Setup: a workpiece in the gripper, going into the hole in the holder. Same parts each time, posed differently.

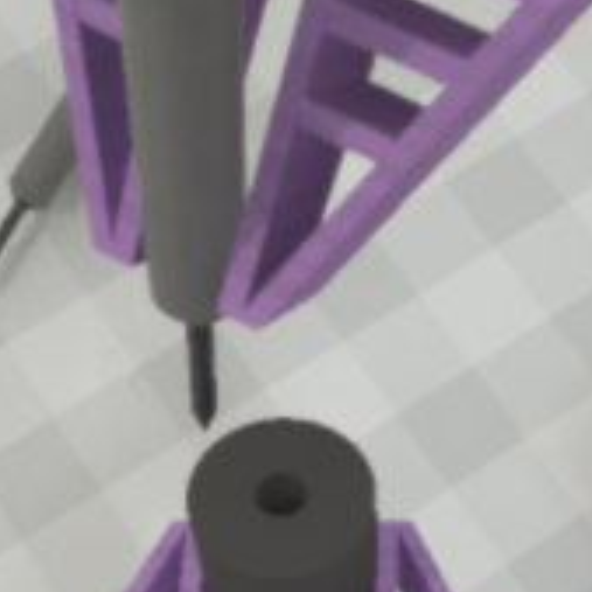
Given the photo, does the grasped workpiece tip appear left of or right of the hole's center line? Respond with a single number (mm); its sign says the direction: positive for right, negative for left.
-5.9

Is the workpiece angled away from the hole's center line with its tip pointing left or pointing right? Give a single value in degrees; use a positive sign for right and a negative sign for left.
-5

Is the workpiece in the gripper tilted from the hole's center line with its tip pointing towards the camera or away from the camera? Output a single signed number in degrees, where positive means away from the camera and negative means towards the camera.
4

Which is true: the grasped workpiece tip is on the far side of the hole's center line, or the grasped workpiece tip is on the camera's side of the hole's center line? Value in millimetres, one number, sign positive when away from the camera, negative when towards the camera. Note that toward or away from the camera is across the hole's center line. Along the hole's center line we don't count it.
7.8

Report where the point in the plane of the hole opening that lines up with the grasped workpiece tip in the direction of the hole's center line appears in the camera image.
(206, 437)

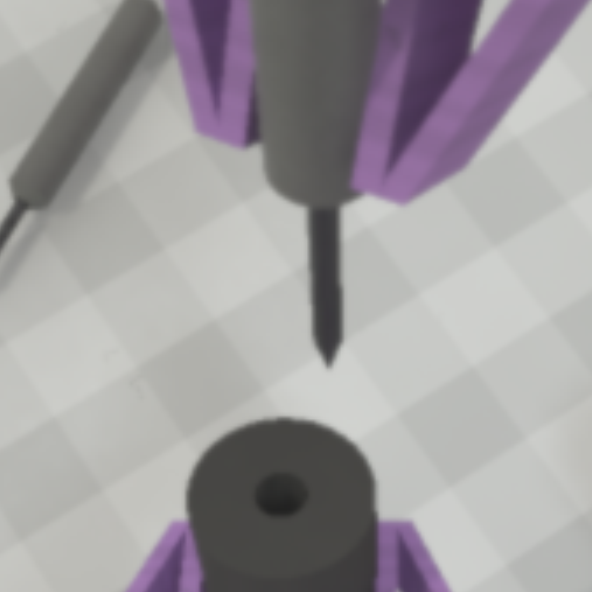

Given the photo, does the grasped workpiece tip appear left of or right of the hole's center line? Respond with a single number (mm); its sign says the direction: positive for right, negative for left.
5.1

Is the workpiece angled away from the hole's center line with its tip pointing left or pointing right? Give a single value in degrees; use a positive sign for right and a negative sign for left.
-1

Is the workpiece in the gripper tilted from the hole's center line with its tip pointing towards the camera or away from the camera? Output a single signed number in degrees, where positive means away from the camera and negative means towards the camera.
1

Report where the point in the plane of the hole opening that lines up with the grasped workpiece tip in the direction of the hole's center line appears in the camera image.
(336, 491)

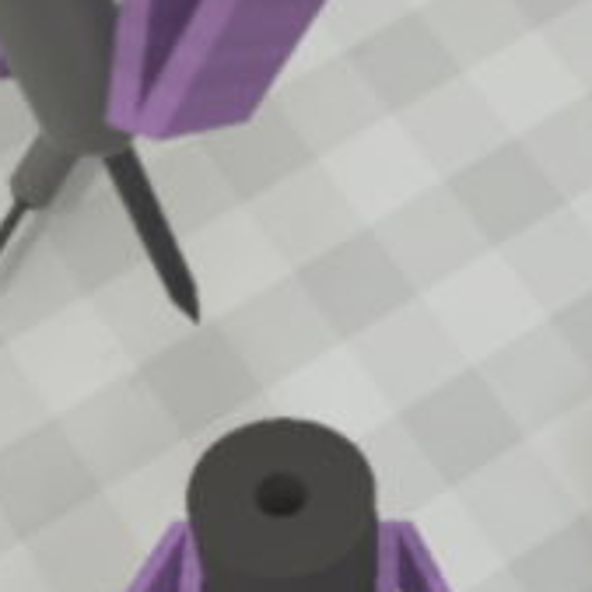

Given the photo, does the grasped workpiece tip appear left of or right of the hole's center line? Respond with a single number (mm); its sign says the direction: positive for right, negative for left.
-4.6

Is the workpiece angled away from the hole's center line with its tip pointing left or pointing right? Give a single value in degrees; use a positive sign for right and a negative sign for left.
10

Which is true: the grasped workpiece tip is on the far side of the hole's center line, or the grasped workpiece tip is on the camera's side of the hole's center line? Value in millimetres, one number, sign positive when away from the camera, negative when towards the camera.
3.6

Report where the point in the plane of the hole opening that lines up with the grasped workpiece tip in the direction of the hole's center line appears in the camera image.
(226, 470)
